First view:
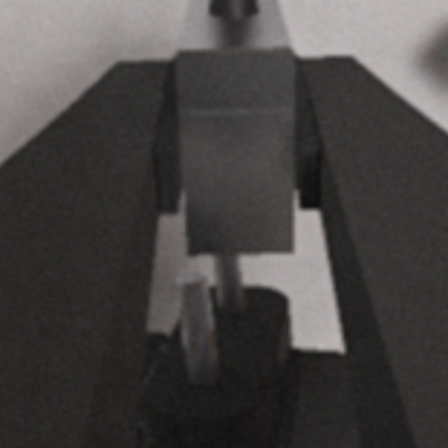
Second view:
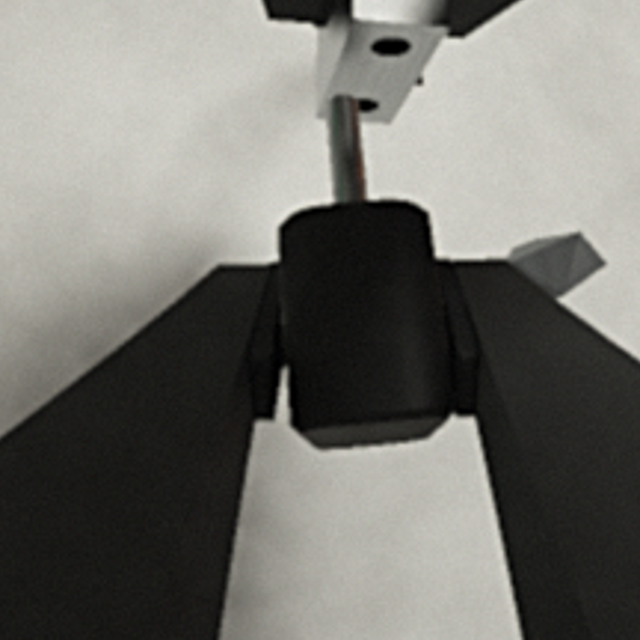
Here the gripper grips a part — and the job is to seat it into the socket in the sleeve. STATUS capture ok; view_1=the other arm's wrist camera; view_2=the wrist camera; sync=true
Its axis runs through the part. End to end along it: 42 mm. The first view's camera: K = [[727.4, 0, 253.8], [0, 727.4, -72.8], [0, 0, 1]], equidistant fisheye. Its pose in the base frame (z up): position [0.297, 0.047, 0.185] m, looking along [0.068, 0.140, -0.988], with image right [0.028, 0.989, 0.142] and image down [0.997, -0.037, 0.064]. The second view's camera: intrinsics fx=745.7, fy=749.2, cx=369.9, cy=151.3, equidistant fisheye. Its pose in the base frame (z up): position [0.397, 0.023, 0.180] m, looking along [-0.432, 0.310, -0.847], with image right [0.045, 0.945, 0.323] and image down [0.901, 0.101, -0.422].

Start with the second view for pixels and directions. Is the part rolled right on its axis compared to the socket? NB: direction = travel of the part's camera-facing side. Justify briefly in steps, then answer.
Across its tip, its midline runs from (328, 135) to (358, 132)
Matched to the socket, that would run from (328, 134) to (357, 134)
So it's rolled about 12° left
So: no
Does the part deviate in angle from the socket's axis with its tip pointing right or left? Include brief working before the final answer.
Tip at (343, 134)
30 mm back along its center line: (364, 344)
If it were straight, that would be at (346, 348)
The difference has a component of 18.4 px right
At about 7.8 px/mm, that's 18.4 / 7.8 = 2.4 mm
Its back end leans asin(2.4 / 30) = 5° that way, so its tip points left
So: left
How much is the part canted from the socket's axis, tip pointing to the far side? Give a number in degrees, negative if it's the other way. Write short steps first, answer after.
If it were straight, the part would be seen about 67° from end-on
It's seen about 62° from end-on
Its back end leans 67 - 62 = 5° to the near side, so its tip points to the far side
So: +5
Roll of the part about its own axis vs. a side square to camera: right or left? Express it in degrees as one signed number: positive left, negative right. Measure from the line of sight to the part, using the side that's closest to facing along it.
-1
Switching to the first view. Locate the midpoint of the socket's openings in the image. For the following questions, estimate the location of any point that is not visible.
(238, 193)
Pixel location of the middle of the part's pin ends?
(207, 244)
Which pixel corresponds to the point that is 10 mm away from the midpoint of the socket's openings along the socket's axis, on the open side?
(240, 252)
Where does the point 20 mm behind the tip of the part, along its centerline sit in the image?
(221, 353)
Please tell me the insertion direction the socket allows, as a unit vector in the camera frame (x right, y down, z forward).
[-0.02, -0.99, -0.14]
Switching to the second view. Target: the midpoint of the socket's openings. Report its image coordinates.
(375, 78)
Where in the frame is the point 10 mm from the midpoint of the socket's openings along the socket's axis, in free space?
(376, 141)
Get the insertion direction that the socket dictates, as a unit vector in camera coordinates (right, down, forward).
[-0.02, -0.93, 0.37]
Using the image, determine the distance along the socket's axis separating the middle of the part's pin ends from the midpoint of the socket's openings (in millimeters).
9.0
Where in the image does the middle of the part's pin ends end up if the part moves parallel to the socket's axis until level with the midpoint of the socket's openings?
(343, 77)
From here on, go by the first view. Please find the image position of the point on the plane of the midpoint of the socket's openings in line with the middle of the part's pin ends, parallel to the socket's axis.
(204, 192)
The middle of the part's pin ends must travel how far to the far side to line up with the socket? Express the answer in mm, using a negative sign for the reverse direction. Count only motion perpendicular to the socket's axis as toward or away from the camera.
-0.7
